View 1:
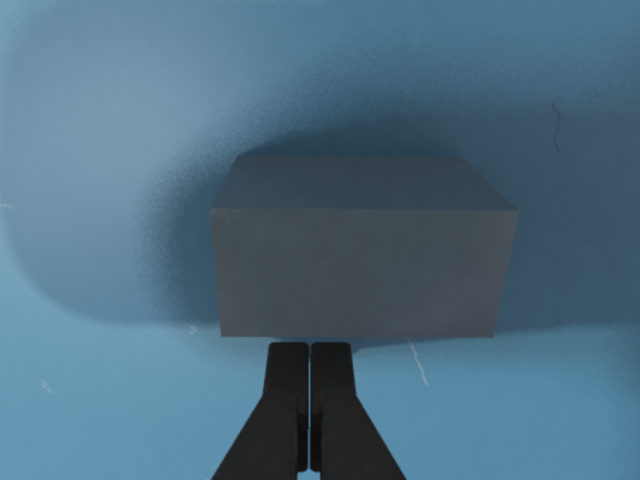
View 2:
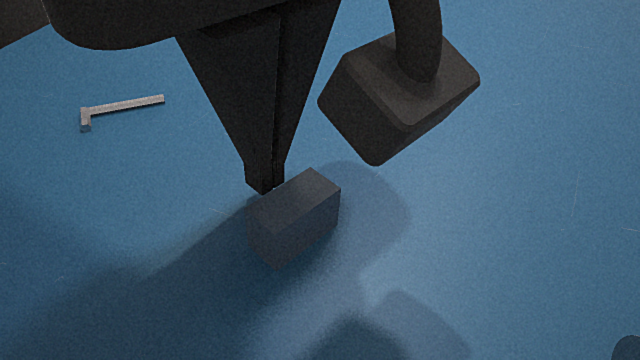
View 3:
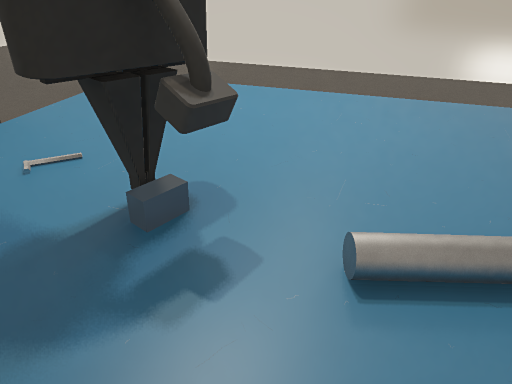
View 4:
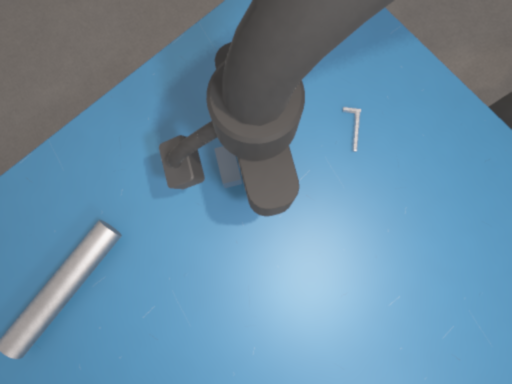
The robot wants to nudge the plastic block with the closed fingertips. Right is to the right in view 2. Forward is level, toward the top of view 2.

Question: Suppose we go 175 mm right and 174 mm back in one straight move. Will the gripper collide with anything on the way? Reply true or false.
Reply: true
